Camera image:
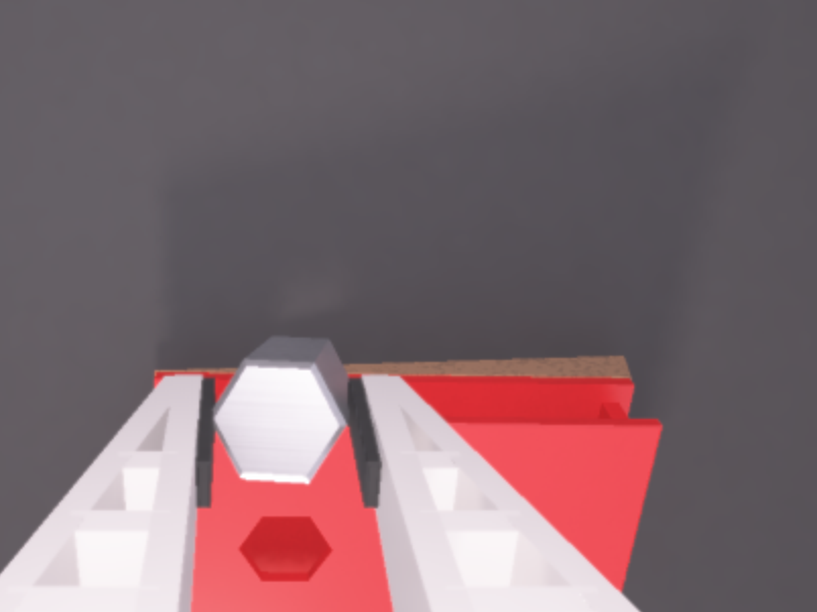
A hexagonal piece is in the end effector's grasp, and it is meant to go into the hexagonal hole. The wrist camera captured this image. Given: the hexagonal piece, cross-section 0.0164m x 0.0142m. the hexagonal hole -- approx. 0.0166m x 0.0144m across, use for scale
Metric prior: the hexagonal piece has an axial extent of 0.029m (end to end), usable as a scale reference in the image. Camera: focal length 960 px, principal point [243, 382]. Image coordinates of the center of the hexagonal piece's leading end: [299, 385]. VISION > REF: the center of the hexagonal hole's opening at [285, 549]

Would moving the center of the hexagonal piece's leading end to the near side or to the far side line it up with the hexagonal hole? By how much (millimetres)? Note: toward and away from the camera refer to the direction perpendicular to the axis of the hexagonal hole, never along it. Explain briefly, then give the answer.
Tip at [299, 385], hexagonal hole at [285, 549]
Gap along the axis ≈ 11.2 mm
Pushed straight in, it lands at [297, 350]
Its miss has a component of 198.2 px to the near side
Scale that way ≈ 5.08 px/mm
Offset = 198.2 / 5.08 = 39.0 mm
Final answer: 39.0 mm to the far side
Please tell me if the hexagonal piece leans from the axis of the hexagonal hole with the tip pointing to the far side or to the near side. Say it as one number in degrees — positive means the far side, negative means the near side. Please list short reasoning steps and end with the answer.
Tip at [299, 385]
20 mm back along its center line: [284, 409]
If it were straight, that would be at [302, 461]
The difference has a component of 47.4 px to the near side
At about 6.74 px/mm, that's 47.4 / 6.74 = 7.0 mm
Its back end leans asin(7.0 / 20) = 20° that way, so its tip points to the far side
Final answer: 20
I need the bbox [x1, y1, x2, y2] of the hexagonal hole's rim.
[241, 516, 330, 581]
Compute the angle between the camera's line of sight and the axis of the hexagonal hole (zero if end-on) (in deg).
39
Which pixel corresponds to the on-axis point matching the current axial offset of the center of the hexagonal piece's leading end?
[286, 593]
